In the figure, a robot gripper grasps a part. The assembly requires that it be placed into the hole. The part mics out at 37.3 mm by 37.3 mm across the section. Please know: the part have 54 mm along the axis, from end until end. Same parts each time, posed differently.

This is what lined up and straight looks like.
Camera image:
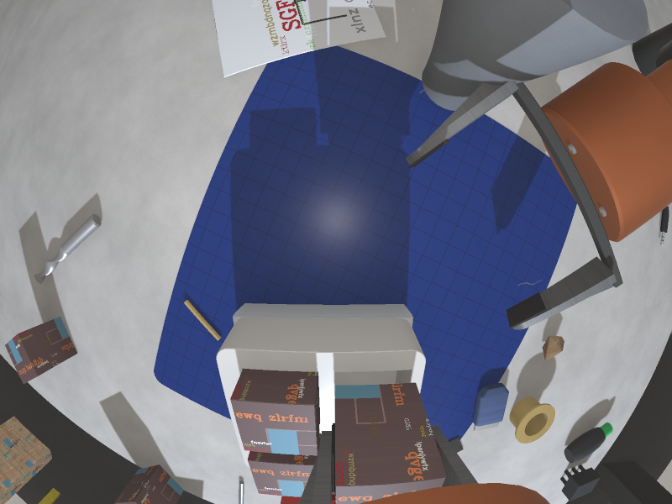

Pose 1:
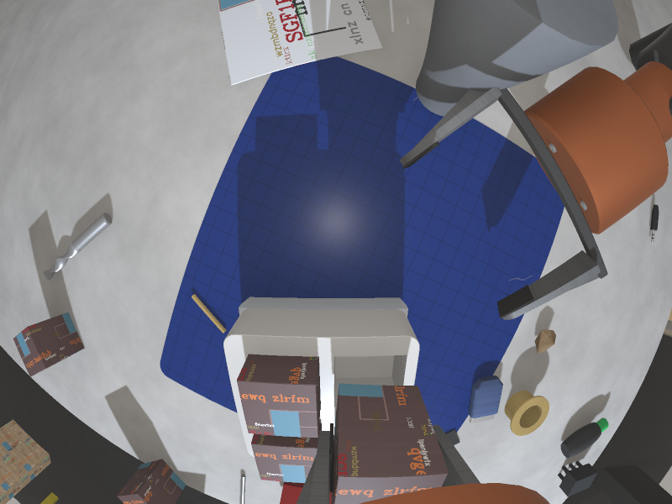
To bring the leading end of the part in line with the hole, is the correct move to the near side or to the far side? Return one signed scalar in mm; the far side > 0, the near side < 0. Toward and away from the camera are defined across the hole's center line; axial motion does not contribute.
-2.4
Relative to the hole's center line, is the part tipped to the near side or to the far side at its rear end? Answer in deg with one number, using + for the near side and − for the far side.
3
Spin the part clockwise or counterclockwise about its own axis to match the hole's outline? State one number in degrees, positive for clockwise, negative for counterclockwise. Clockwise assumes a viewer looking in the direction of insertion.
-4
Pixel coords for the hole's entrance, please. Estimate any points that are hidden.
[369, 384]
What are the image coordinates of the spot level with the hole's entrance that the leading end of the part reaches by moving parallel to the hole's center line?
[369, 387]

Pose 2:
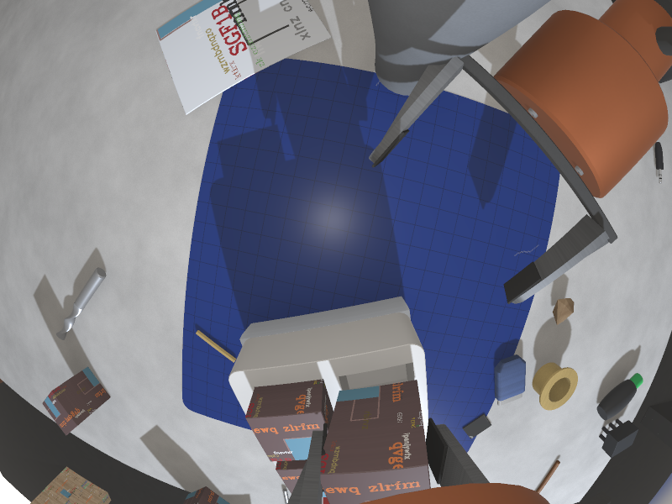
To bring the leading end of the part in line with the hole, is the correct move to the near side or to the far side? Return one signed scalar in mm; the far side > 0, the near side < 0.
0.3
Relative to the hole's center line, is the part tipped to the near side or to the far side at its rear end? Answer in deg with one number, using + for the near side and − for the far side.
10
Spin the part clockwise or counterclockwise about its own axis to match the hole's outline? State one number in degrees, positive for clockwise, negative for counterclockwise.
2
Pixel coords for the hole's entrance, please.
[380, 396]
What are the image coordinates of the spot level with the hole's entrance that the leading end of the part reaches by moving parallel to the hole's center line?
[380, 395]

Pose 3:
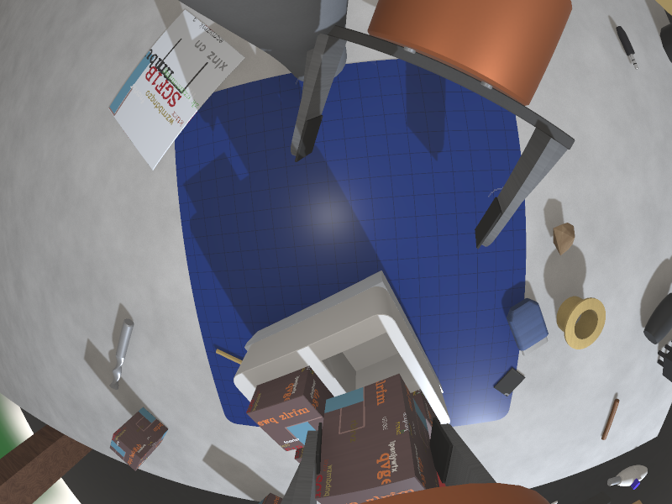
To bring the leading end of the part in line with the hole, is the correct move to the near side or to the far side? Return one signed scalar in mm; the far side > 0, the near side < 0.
-6.3
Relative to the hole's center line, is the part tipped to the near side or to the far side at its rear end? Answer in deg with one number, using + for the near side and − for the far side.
0
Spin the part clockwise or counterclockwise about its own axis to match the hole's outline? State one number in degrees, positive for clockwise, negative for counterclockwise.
-2
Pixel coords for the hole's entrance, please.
[369, 371]
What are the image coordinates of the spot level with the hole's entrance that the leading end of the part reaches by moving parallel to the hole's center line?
[375, 379]

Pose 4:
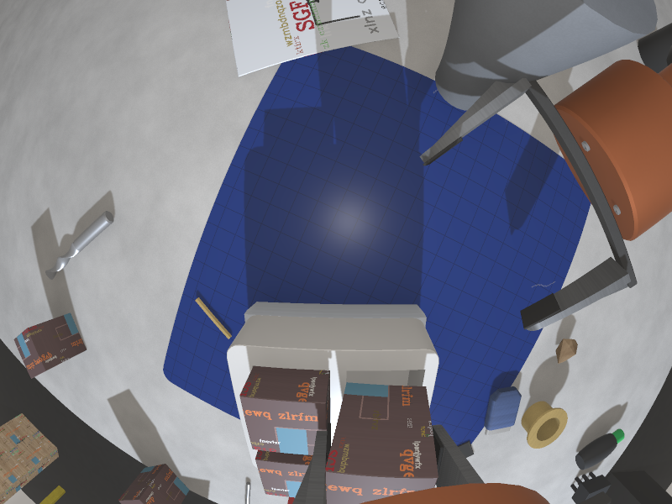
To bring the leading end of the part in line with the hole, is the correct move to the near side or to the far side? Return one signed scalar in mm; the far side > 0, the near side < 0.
-3.4
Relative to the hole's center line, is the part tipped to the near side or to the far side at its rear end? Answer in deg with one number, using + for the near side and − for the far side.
4
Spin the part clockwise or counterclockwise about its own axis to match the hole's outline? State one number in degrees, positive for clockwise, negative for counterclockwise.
0
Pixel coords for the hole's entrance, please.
[383, 399]
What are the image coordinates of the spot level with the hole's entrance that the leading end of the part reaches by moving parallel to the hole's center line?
[382, 404]
